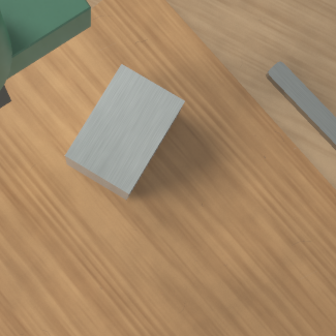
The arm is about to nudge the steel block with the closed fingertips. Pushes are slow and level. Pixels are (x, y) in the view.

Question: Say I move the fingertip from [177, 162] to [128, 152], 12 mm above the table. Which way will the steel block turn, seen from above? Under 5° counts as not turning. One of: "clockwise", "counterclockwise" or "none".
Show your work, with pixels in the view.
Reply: In the view, it goes mostly left.
The center of mass is at [124, 133].
The push's line passes below the center of mass.
Pushing left, below the center of mass, turns it clockwise.
Answer: clockwise
